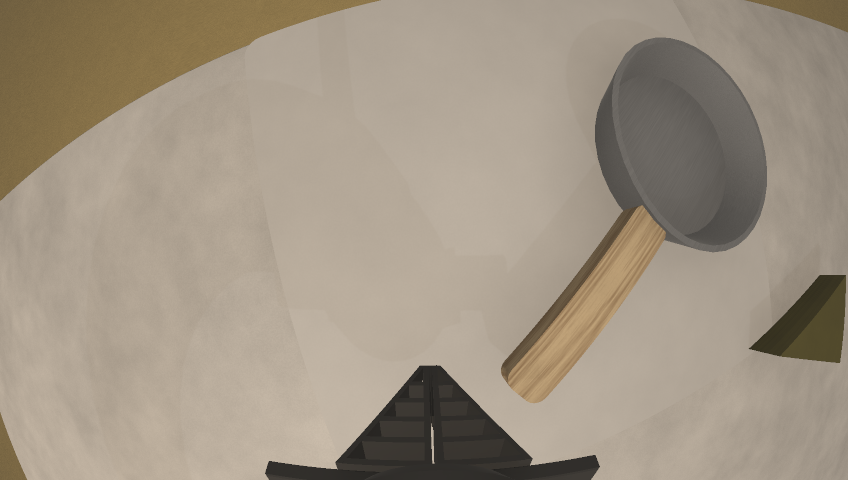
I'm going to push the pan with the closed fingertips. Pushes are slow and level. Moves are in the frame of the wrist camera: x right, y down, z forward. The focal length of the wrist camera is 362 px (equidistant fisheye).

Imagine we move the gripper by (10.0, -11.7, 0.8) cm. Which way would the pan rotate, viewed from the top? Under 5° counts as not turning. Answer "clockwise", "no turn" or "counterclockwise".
clockwise
